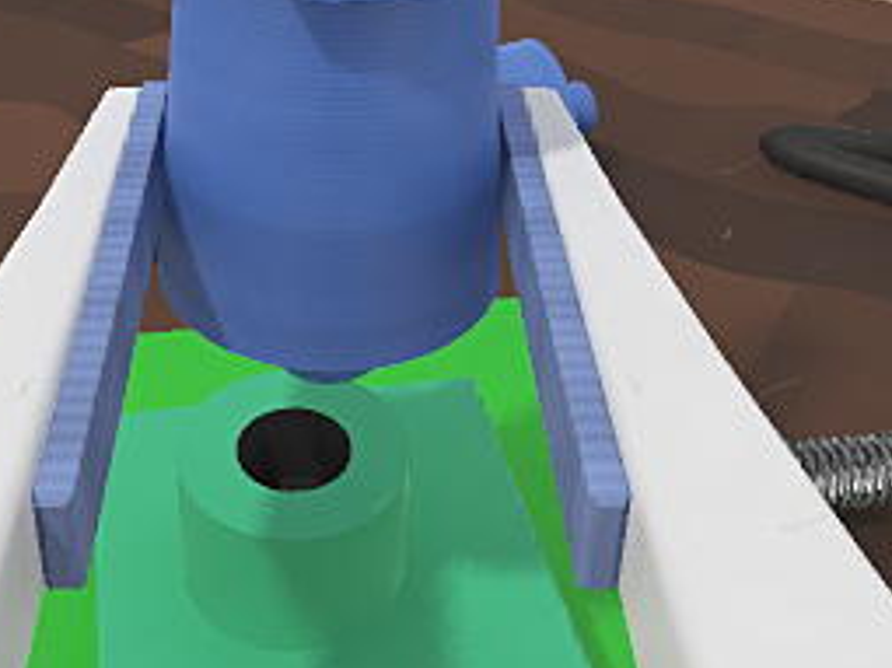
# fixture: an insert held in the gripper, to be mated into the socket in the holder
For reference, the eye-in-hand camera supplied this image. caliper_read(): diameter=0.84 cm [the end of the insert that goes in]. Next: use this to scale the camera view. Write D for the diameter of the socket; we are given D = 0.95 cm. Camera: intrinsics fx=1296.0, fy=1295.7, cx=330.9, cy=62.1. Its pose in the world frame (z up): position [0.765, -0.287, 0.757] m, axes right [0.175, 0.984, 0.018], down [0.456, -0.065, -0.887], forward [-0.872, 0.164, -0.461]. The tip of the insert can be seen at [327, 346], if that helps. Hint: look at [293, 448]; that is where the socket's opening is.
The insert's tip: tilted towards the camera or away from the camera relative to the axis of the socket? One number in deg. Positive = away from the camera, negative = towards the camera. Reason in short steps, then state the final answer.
If it were straight, the insert would be seen about 50° from end-on
It's seen about 50° from end-on
Its back end leans 50 - 50 = 0°
Answer: 0
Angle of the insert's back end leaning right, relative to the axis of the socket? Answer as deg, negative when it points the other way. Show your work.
Tip at [327, 346]
20 mm back along its center line: [332, 106]
If it were straight, that would be at [332, 106]
The difference has a component of 0.0 px right
At about 15.31 px/mm, that's 0.0 / 15.31 = 0.0 mm
Its back end leans asin(0.0 / 20) = 0° that way
Answer: 0
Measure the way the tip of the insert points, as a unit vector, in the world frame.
[0.00, 0.00, -1.00]
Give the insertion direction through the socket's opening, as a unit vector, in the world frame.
[0.00, 0.00, -1.00]
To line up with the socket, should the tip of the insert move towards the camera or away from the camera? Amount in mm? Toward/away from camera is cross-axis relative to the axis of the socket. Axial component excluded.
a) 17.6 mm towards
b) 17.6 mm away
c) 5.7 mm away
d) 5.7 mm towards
c
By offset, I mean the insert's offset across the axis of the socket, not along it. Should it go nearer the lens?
No
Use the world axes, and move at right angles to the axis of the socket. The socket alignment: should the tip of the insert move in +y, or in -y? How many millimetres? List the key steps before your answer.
Move right ≈ -2.5 mm, along [0.17, 0.99, 0.00]
Move away from the camera ≈ 5.7 mm, along [-0.99, 0.17, 0.00]
y: -2.5 × 0.99 + 5.7 × 0.17 = -1.5 mm
Answer: 1.5 mm -y
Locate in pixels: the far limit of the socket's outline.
[295, 407]
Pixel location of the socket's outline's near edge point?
[292, 492]
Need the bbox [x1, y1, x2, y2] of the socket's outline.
[235, 407, 352, 492]
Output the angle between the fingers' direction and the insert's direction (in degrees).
90
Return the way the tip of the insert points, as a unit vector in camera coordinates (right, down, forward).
[-0.02, 0.89, 0.46]
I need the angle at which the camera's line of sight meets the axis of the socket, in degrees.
46
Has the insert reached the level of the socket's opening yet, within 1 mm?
no
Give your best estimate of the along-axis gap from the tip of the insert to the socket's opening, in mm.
15.4
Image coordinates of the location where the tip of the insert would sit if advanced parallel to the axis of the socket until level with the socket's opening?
[324, 502]
